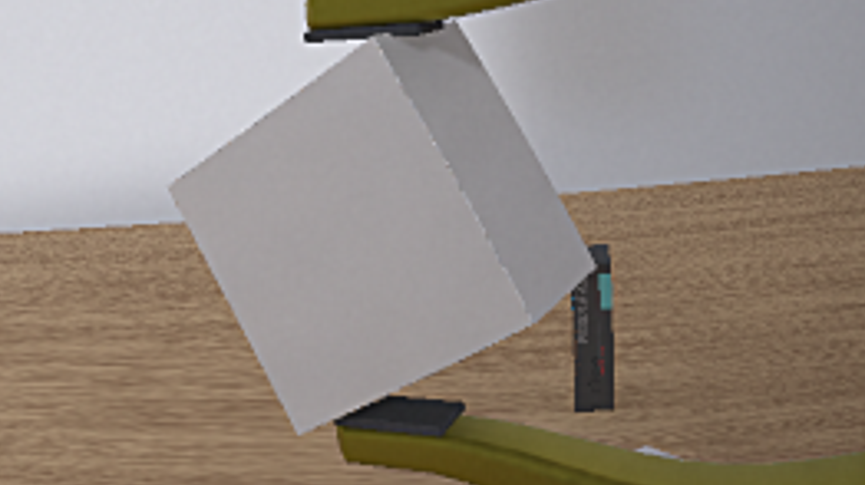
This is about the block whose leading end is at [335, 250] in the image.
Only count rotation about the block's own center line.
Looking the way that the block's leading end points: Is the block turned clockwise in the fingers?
Yes
